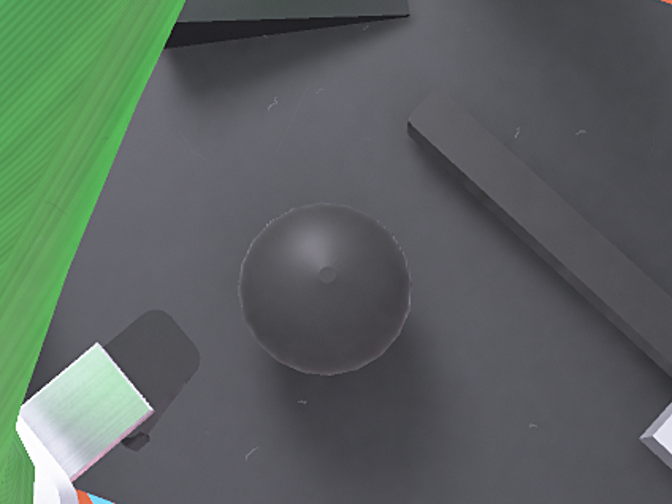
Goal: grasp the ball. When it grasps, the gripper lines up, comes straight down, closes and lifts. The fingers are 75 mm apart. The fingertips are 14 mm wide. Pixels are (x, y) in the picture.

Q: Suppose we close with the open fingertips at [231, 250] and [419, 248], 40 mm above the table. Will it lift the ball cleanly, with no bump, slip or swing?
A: Yes
